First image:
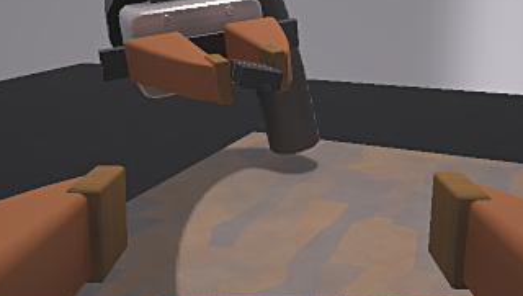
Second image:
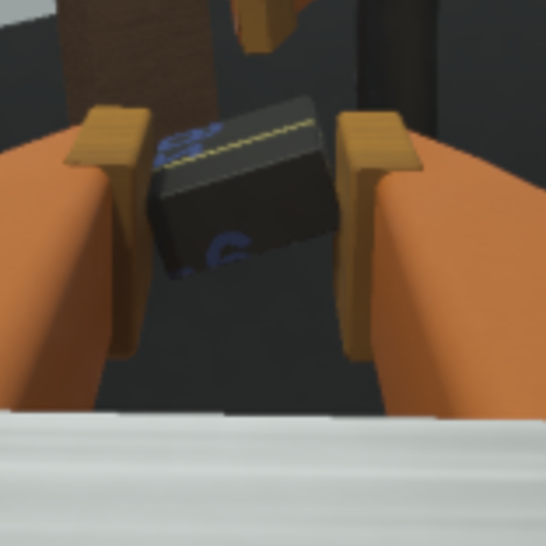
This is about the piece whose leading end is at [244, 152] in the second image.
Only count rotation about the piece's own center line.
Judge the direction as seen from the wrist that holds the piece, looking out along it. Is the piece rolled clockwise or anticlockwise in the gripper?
Anticlockwise
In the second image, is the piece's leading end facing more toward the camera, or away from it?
Away
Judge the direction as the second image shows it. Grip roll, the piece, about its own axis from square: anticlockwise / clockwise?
Anticlockwise
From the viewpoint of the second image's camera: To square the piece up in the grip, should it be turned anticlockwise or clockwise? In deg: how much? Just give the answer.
18.8 degrees clockwise
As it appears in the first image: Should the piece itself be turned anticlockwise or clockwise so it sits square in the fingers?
Anticlockwise
